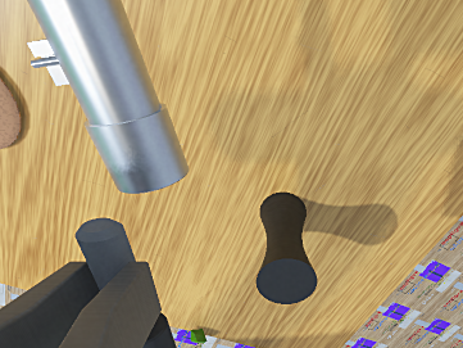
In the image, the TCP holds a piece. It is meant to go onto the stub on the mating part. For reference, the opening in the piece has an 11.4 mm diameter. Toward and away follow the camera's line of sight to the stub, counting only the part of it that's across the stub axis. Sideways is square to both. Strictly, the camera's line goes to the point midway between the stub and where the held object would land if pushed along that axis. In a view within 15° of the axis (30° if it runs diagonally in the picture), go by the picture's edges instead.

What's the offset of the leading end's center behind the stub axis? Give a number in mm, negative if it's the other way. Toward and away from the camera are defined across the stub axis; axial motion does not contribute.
3.7

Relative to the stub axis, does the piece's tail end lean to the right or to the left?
left

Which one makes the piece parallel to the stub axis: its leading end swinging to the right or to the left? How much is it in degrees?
8° left
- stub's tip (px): (97, 224)
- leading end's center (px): (154, 178)
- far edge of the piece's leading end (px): (148, 168)
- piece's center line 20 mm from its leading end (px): (116, 92)
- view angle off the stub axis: 65°
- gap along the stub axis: 7.8 mm
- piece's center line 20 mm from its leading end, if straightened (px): (130, 90)
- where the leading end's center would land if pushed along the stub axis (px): (161, 206)
